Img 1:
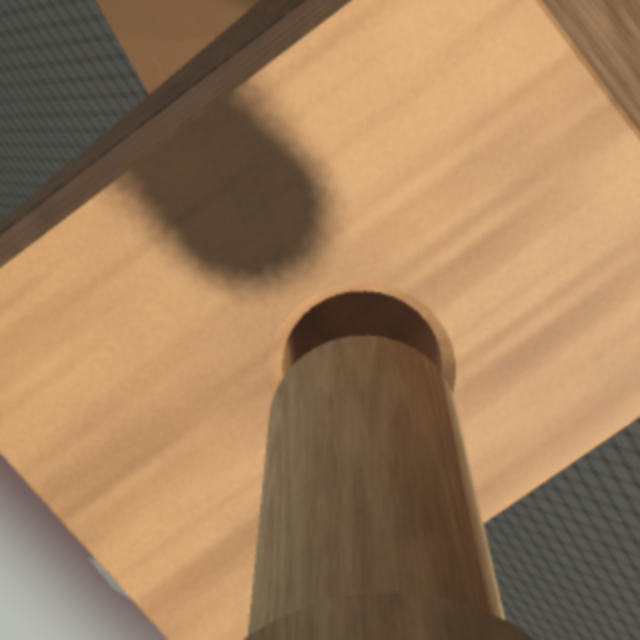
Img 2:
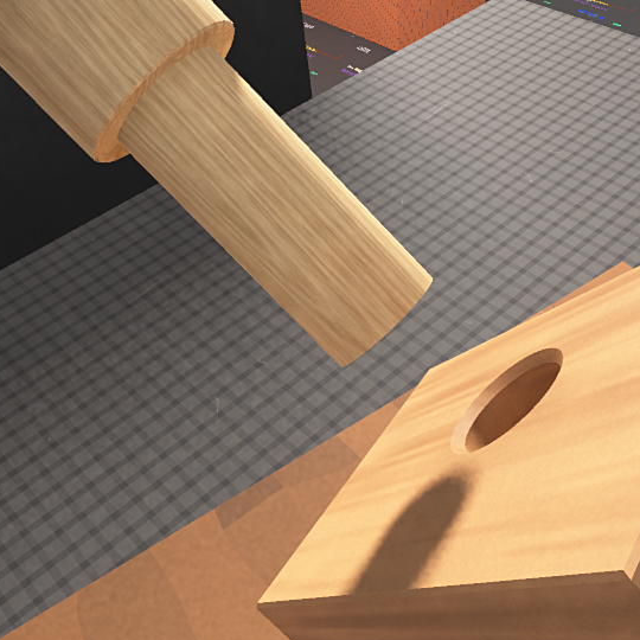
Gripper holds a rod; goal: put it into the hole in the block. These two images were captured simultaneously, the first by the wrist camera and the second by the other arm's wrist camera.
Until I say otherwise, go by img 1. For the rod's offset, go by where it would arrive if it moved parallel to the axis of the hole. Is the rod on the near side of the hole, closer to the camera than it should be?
Yes

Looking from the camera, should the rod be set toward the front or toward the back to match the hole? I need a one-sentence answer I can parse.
It should be set toward the back.
